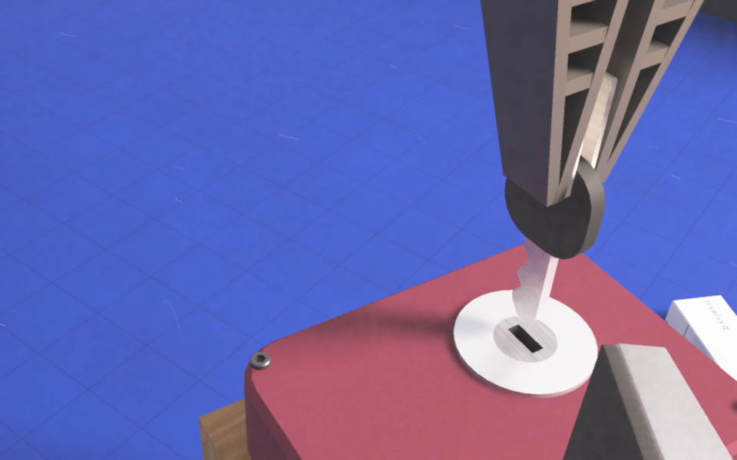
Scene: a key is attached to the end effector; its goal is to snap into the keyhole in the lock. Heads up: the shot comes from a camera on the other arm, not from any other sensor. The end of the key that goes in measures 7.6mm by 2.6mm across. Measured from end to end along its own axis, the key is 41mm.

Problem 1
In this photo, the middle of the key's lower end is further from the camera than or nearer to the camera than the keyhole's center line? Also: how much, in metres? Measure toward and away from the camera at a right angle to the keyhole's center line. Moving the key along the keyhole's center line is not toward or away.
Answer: Further, 0.002 m

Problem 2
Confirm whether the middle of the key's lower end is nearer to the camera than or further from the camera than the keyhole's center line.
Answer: Further

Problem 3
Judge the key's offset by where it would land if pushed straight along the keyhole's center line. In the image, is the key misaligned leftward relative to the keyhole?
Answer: Yes

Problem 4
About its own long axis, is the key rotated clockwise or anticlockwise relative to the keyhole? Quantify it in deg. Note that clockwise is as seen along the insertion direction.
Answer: Anticlockwise, 3°
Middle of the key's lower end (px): (525, 315)
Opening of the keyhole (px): (525, 338)
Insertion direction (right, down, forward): [-0.06, 0.78, 0.62]
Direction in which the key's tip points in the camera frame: [-0.06, 0.78, 0.62]
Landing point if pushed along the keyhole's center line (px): (521, 330)
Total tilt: 0°
